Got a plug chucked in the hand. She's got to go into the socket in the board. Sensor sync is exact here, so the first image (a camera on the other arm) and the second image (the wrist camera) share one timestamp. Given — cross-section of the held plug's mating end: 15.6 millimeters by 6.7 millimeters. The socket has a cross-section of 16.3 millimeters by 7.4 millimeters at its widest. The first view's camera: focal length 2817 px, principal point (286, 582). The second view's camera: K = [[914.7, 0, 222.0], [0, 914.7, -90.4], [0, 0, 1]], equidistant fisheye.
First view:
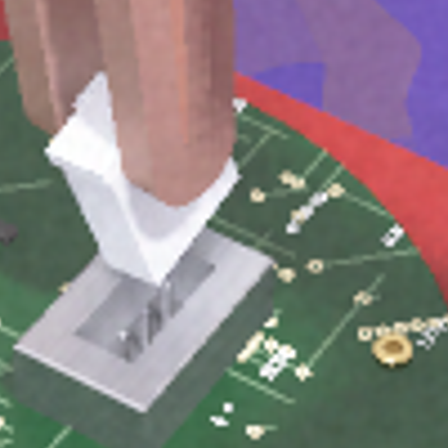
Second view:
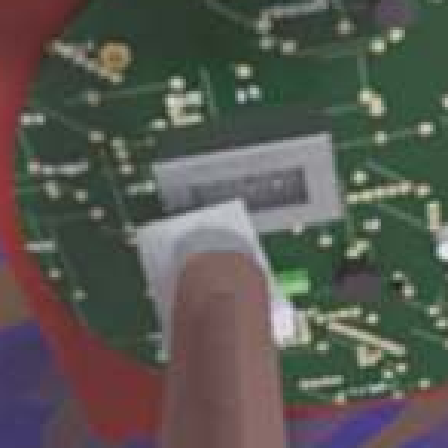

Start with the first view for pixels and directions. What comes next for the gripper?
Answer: Tilt the plug's tail end 14.3 deg right and 5.8 deg away from the camera, pivoting on its leading end. Roll it 2.8 deg counterclockwise, as seen from its tail end. Move the plug 3 mm left and 9 mm towards the camera. Then guide it straight in.
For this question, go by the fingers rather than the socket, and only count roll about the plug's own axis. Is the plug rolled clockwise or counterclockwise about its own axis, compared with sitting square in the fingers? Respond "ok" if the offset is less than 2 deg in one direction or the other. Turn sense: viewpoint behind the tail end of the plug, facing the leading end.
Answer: Counterclockwise
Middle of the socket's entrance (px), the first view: (145, 300)
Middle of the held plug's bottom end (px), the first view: (174, 222)
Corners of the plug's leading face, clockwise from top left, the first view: (190, 158), (240, 179), (158, 288), (108, 266)
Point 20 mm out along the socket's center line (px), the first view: (142, 164)
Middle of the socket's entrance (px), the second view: (250, 195)
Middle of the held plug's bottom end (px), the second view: (190, 227)
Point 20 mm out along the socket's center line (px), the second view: (258, 297)
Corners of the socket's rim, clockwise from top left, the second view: (189, 185), (302, 165), (310, 203), (200, 222)
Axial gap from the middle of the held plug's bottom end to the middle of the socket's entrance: 2 mm
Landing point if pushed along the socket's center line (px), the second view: (190, 217)
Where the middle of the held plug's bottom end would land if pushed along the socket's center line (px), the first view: (174, 237)
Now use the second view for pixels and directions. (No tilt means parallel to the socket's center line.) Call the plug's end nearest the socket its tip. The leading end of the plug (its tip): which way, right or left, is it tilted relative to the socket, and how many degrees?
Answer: Left, 14.0°
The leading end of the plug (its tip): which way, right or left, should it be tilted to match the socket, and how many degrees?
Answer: Right, 14.0°
